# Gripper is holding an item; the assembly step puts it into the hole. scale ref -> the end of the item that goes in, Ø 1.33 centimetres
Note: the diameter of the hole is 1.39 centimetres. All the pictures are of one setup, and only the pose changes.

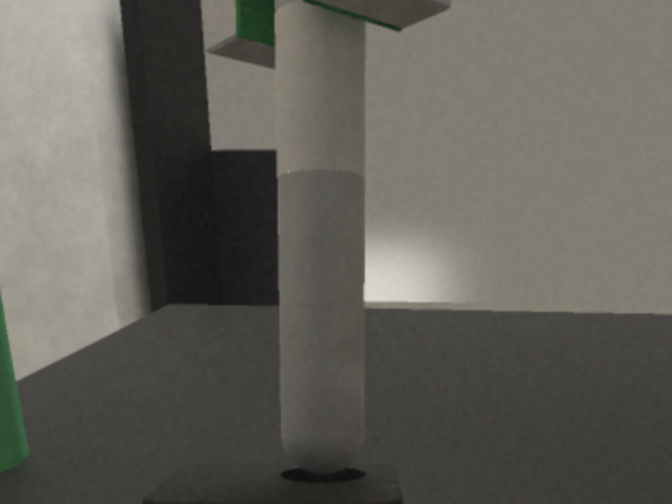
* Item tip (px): (323, 473)
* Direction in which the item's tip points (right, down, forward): [0.00, 0.99, 0.15]

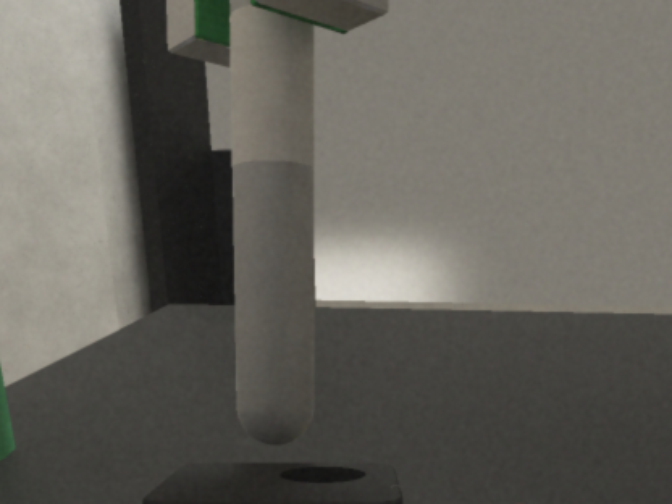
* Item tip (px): (276, 443)
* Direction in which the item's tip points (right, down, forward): [-0.01, 0.99, 0.15]

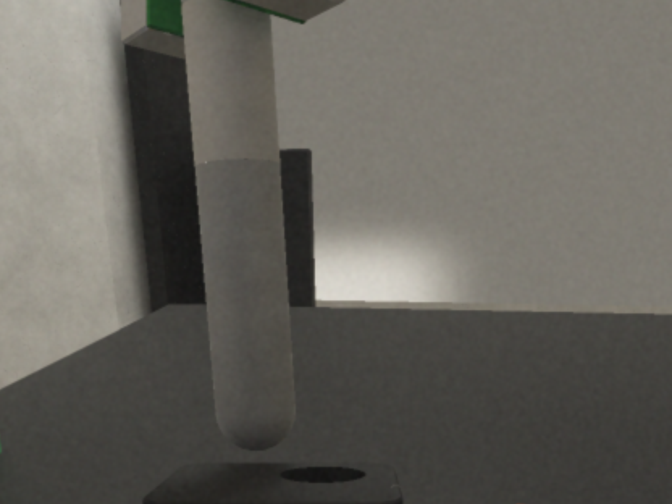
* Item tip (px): (258, 449)
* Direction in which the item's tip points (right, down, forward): [0.05, 0.98, 0.19]

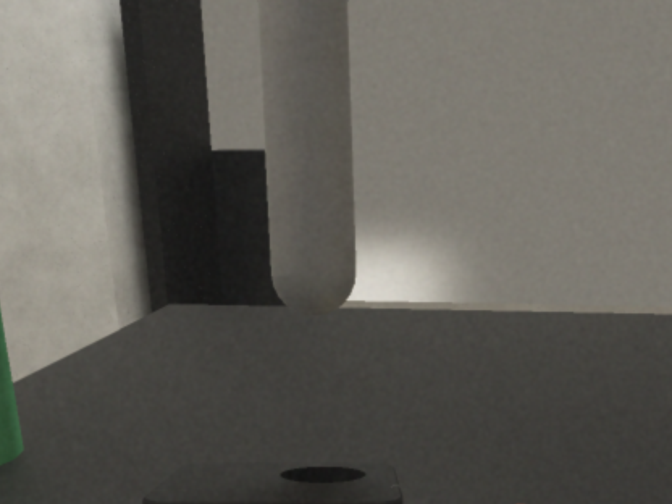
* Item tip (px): (315, 315)
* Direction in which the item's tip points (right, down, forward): [0.03, 0.99, 0.16]

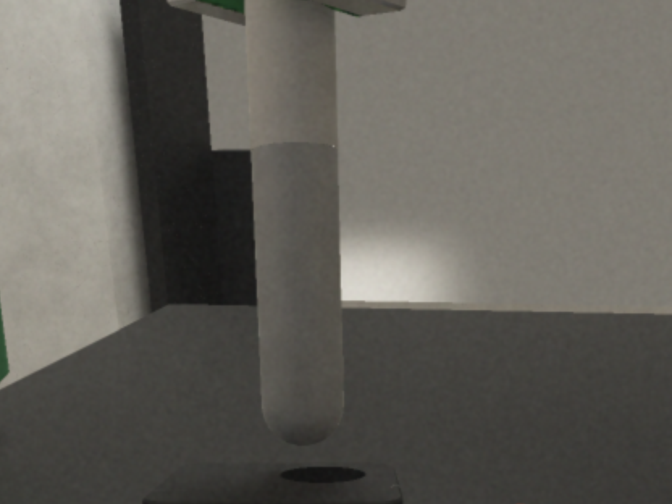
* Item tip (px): (304, 444)
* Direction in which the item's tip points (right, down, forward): [0.02, 0.99, 0.17]

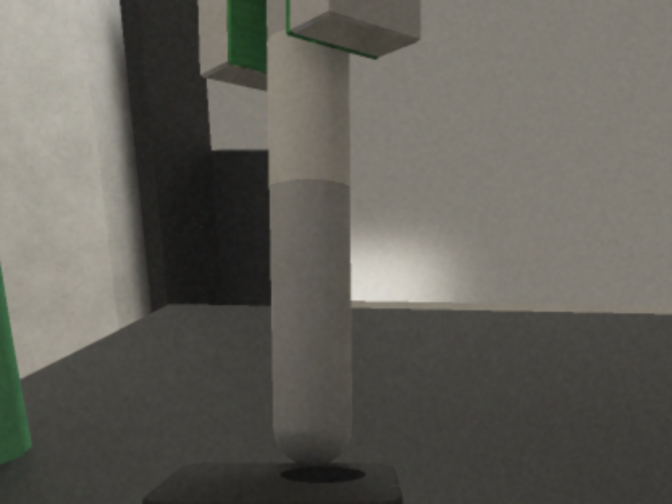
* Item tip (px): (313, 465)
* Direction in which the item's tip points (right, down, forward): [0.01, 1.00, 0.08]

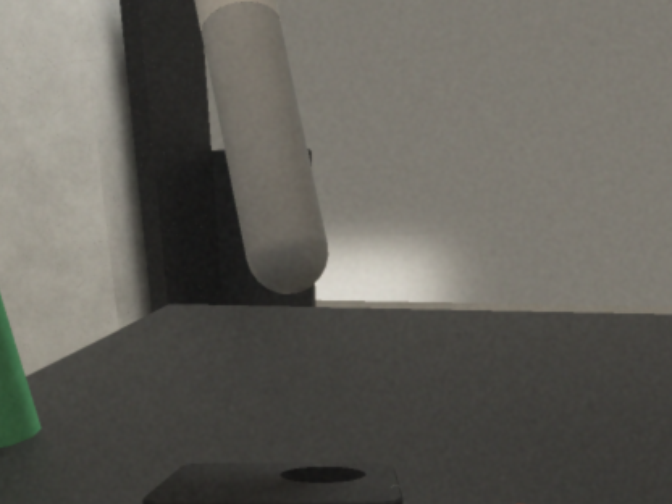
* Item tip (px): (295, 290)
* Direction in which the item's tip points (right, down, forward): [0.20, 0.97, -0.11]

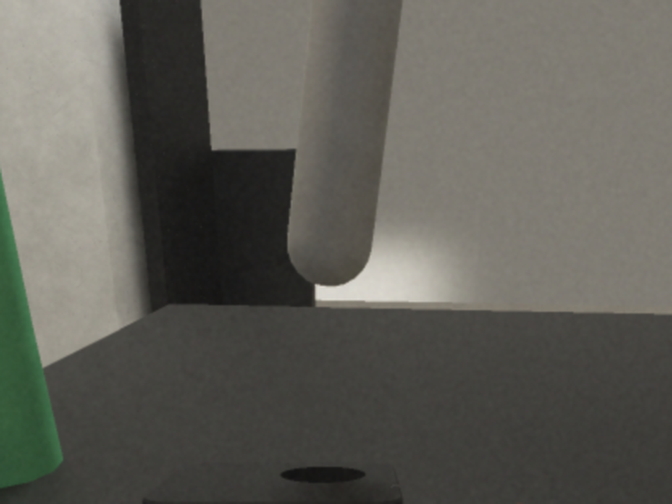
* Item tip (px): (324, 286)
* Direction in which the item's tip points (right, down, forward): [-0.12, 0.97, 0.22]
